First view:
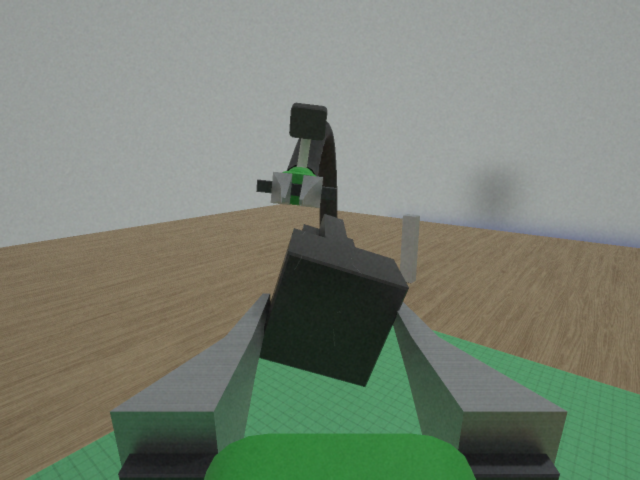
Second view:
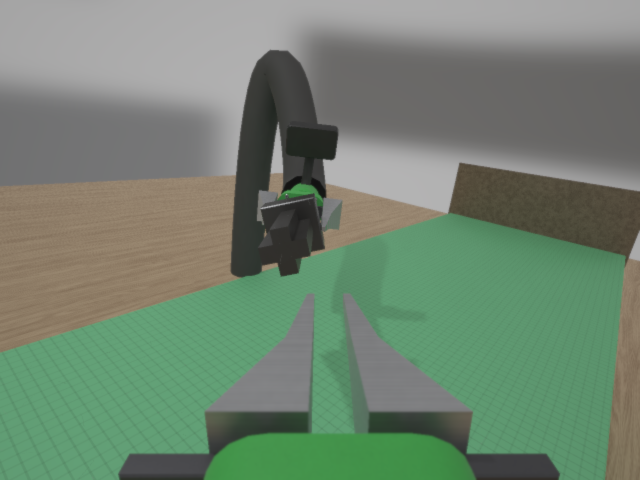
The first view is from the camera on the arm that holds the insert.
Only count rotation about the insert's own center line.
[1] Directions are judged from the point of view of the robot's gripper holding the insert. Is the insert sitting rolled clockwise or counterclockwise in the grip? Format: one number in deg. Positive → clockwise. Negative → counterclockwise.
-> 18

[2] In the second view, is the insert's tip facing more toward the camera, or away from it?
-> Toward

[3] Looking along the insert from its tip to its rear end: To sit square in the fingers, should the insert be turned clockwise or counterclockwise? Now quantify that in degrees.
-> Clockwise, 18°

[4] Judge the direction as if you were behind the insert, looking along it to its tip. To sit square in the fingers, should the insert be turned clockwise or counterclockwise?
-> Counterclockwise

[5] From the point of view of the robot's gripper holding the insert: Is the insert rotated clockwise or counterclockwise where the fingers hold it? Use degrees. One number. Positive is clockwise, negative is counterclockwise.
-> 18
